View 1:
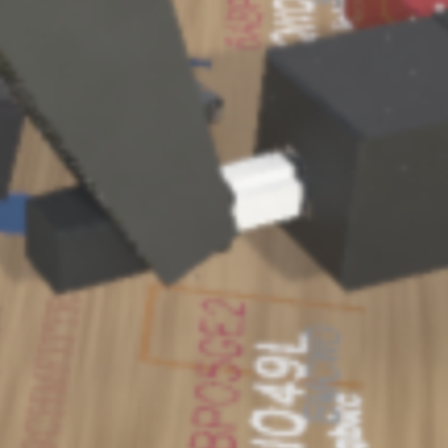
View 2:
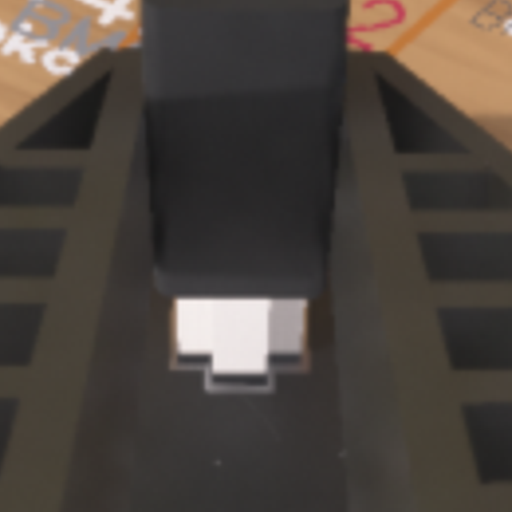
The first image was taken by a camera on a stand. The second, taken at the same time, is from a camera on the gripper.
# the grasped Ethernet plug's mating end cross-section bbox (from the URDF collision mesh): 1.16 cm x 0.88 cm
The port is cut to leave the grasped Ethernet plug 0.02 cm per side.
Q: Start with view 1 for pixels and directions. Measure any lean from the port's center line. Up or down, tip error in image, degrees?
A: Up 1.8°
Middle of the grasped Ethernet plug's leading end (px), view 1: (285, 183)
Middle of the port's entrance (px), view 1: (292, 181)
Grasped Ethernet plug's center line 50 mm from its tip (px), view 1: (48, 244)
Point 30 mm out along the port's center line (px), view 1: (152, 212)
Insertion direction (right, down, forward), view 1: [0.92, -0.16, 0.37]
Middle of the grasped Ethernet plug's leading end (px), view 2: (240, 324)
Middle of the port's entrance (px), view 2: (239, 333)
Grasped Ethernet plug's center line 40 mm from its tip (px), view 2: (244, 44)
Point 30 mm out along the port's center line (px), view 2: (241, 152)
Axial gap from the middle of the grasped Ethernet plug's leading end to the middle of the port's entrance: 2 mm
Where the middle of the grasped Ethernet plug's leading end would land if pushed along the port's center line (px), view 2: (239, 332)
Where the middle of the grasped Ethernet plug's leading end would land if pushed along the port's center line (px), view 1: (291, 182)
